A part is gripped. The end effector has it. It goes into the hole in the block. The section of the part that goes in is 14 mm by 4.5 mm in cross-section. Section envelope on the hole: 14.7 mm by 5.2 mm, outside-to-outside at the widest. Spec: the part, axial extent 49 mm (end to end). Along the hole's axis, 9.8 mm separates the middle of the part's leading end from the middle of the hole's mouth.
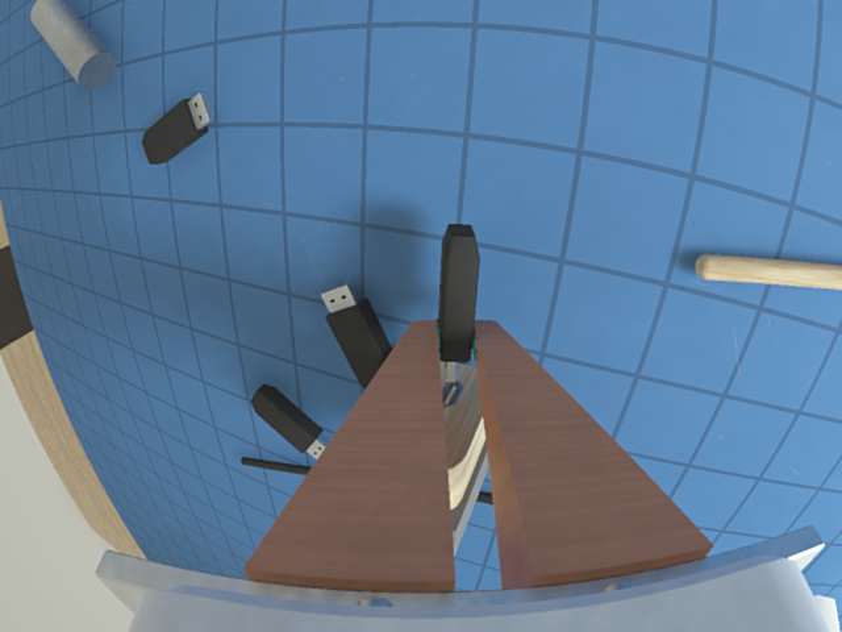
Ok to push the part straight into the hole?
Not yet. Turn the part 21° clockwise, as seen from its back end. Then slide it straight in.
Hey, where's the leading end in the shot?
(451, 370)
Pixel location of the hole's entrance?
(450, 393)
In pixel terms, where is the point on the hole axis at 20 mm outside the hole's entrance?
(453, 344)
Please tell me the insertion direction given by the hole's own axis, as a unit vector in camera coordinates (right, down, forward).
[-0.01, 0.89, 0.46]
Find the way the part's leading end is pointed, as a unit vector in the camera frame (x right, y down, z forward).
[-0.03, 0.89, 0.46]
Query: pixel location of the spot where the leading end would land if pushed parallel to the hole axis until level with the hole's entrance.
(450, 393)
